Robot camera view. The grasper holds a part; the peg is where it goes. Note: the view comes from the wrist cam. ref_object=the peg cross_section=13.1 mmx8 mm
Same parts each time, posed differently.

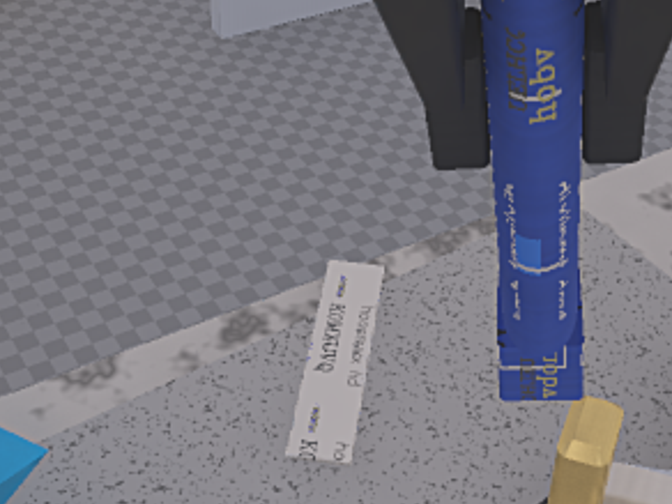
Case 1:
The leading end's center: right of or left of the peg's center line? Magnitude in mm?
left, 9.2 mm

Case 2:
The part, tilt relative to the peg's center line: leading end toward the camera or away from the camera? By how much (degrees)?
toward, 1.0°

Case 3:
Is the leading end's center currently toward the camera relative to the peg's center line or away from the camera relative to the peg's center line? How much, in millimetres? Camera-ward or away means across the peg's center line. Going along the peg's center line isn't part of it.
away, 7.0 mm

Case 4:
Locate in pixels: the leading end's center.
(540, 360)

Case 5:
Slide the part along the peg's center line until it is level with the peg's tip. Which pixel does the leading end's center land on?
(538, 376)

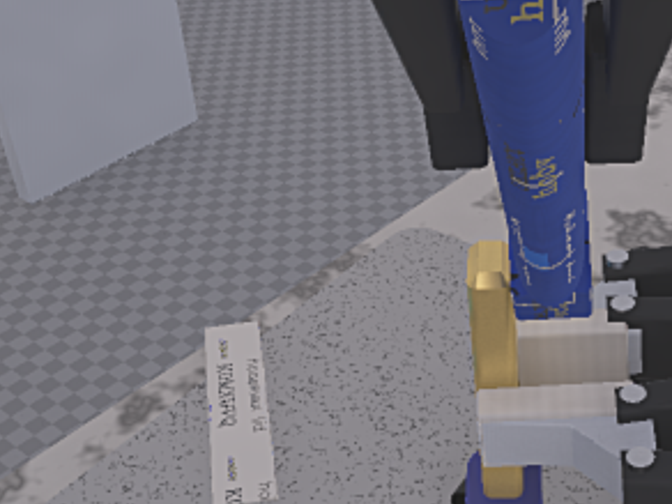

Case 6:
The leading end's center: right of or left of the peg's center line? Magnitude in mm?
right, 10.2 mm

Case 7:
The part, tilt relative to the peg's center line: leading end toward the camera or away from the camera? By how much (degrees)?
away, 29.9°

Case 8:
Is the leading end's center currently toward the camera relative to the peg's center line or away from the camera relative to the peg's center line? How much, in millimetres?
toward, 10.6 mm

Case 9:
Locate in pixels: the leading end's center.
(552, 269)

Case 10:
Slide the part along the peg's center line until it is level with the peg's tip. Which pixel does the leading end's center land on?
(552, 291)

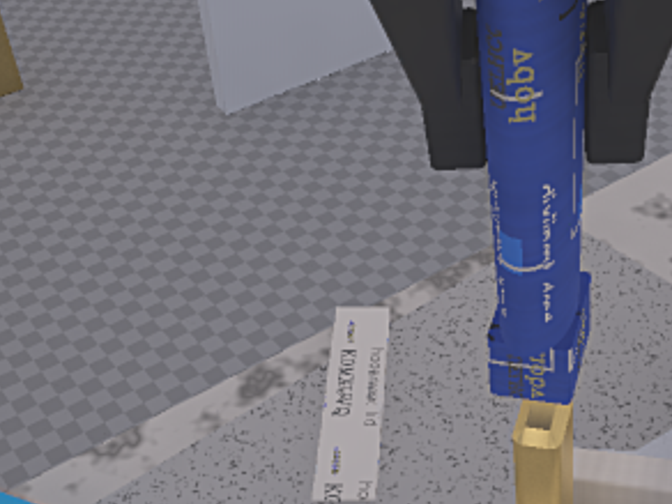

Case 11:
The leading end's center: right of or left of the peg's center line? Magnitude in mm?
left, 0.1 mm

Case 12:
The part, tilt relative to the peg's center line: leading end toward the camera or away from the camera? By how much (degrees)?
0.0°

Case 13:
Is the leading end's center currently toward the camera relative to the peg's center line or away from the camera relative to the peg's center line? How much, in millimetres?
0.0 mm

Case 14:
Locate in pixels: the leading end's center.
(541, 360)

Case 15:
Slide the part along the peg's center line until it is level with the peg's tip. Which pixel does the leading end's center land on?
(542, 408)

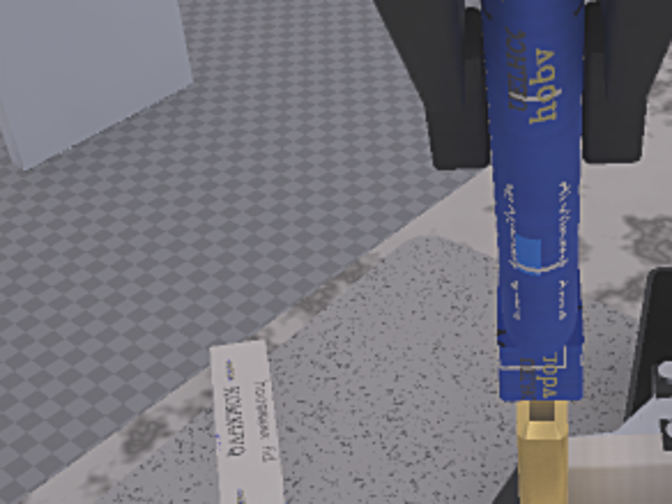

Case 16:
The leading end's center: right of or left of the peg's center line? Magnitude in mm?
0.0 mm

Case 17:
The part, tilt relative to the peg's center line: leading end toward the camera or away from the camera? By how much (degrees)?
0.0°

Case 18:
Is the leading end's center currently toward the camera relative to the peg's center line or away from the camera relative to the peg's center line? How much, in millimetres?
0.0 mm

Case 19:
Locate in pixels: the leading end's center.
(540, 360)

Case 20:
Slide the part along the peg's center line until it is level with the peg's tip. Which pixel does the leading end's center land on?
(541, 400)

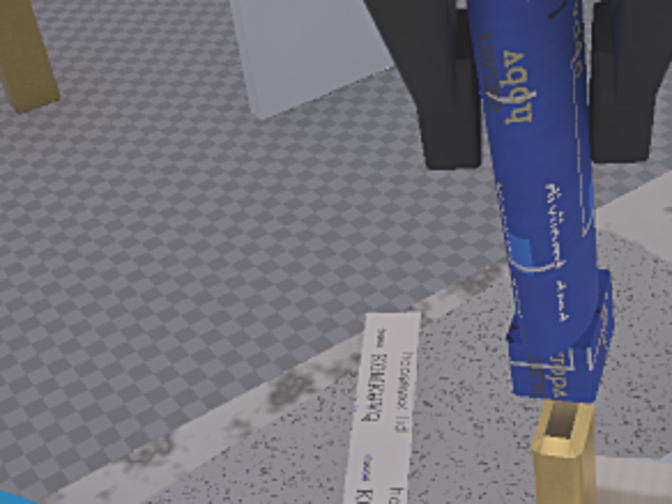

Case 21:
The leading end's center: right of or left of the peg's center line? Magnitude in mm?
right, 0.8 mm

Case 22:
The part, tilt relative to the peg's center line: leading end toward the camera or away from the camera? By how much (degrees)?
toward, 0.1°

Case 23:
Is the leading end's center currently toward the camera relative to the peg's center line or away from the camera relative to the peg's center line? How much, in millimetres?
away, 2.8 mm

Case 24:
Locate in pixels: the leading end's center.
(565, 360)

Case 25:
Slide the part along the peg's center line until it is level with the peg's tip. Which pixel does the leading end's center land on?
(567, 402)

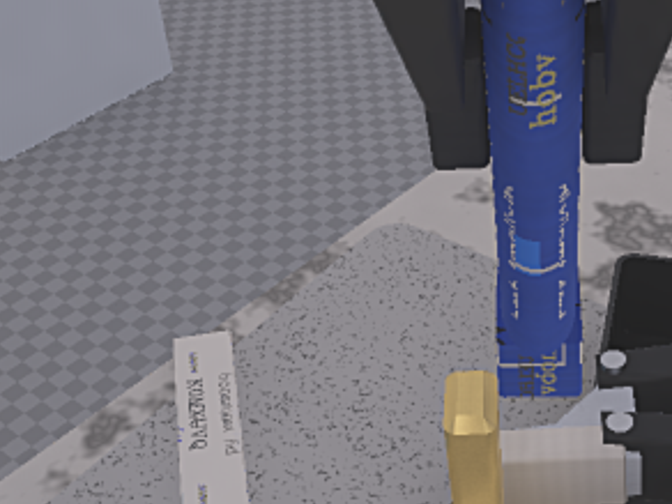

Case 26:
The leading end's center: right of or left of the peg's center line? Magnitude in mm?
right, 10.8 mm

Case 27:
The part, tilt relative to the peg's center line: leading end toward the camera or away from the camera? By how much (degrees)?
away, 0.9°

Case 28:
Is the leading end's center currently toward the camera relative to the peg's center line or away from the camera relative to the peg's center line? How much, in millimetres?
away, 5.6 mm

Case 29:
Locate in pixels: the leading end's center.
(539, 356)

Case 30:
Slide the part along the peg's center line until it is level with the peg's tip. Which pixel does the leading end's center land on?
(539, 362)

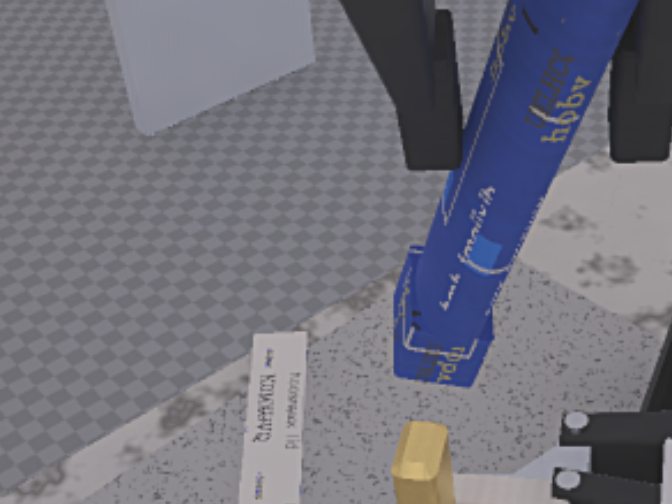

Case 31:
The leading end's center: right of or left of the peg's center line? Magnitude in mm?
right, 4.1 mm

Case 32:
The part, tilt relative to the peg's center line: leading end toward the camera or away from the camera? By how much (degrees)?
away, 7.2°

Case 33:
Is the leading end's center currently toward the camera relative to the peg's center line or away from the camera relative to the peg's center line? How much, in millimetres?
toward, 1.8 mm

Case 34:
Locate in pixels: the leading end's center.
(431, 340)

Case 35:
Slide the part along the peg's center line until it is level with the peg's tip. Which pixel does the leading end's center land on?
(443, 446)

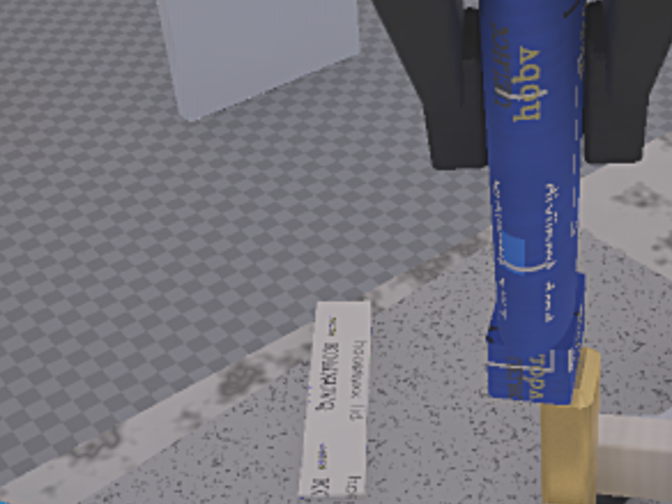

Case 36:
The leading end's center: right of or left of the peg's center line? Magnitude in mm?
left, 5.0 mm

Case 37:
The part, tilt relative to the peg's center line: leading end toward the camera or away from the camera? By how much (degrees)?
toward, 0.3°

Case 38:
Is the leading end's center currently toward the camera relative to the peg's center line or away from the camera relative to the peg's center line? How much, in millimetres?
away, 0.6 mm

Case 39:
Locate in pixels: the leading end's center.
(537, 362)

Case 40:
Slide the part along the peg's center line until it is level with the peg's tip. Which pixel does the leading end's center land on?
(537, 363)
